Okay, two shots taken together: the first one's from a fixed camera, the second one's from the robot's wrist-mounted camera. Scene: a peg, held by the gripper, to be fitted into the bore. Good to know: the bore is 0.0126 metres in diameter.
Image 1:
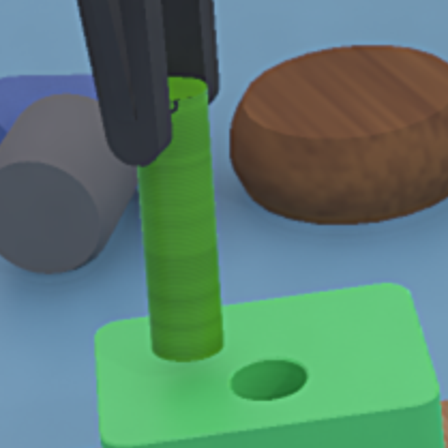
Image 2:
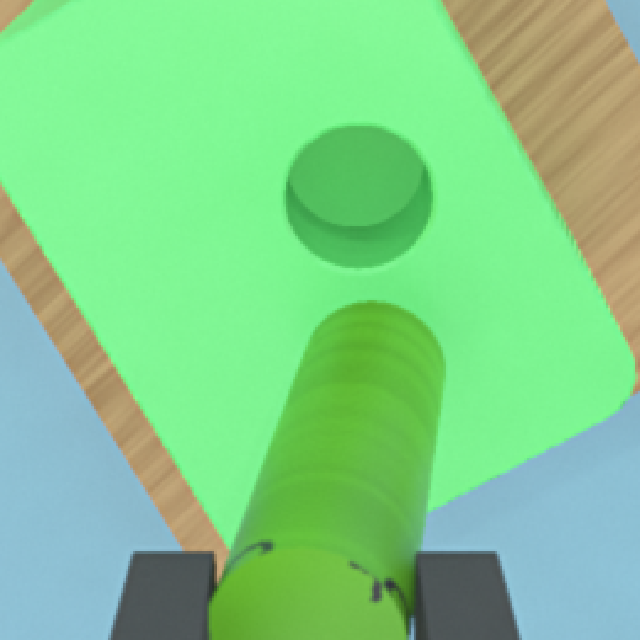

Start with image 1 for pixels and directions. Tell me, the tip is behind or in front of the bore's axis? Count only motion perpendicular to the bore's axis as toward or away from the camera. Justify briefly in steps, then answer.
Image 1: tip at [187, 346], bore at [268, 378]
Image 2: tip at [373, 369], bore at [358, 198]
Let g be the gap along the axis, d the offset away from image 1's camera, and s the offset to the right in image 1
s ≈ -12.3 mm
In image 1 it looks 6.8 mm out along the axis: 0.85 g + 0.53 d + 0.01 s = 6.8
In image 2 it looks -0.1 mm across the axis (right is positive): -0.92 d - 0.4 s = -0.1
Solving: g = 4.7 mm, d = 5.5 mm
So: Behind

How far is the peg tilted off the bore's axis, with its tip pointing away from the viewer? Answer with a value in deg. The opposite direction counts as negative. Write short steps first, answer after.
If it were straight, the peg would be seen about 59° from end-on
It's seen about 65° from end-on
Its back end leans 65 - 59 = 6° away from the viewer, so its tip points toward the viewer
So: -6

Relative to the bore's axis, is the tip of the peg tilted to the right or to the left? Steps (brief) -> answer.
Tip at [187, 346]
30 mm back along its center line: [175, 174]
If it were straight, that would be at [164, 183]
The difference has a component of 12.0 px to the right
At about 6.34 px/mm, that's 12.0 / 6.34 = 1.9 mm
Its back end leans asin(1.9 / 30) = 4° that way, so its tip points to the left
So: Left

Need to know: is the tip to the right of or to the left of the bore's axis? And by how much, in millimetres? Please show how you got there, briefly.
Tip at [187, 346], bore at [268, 378]
Gap along the axis ≈ 4.8 mm
Pushed straight in, it lands at [191, 371]
Its miss has a component of 75.2 px to the left
Scale that way ≈ 6.13 px/mm
Offset = 75.2 / 6.13 = 12.3 mm
So: Left, 12.3 mm
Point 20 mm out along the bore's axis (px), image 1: [254, 271]
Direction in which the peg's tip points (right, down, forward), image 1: [0.07, 0.93, 0.37]
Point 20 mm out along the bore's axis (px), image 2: [365, 272]
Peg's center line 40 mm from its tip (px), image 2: [314, 607]
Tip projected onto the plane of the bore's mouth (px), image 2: [372, 348]

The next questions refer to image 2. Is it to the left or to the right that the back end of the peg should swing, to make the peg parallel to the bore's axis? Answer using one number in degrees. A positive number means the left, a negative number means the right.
-7

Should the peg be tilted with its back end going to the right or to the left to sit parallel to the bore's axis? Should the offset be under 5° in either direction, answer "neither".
Right
